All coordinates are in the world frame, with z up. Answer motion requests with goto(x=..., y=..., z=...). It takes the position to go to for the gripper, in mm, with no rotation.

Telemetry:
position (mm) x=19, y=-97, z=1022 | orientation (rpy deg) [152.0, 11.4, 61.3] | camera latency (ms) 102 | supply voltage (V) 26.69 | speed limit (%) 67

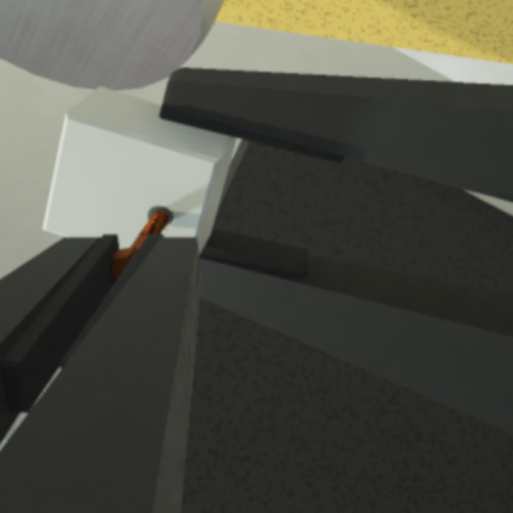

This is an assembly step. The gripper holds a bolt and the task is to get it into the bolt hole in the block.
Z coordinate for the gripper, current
1022 mm
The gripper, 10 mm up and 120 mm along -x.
goto(x=-101, y=-97, z=1032)
